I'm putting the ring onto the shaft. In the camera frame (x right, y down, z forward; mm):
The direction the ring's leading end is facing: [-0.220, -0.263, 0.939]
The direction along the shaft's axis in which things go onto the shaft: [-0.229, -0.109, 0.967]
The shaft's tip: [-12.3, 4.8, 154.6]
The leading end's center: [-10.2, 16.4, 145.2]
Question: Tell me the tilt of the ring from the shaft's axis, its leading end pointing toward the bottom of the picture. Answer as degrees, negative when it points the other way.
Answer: -9
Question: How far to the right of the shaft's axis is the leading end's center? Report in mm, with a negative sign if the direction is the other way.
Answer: -0.4
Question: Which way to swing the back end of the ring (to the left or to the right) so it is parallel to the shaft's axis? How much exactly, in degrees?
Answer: 0°
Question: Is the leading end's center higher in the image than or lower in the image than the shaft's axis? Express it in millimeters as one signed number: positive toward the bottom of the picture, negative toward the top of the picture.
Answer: 10.5
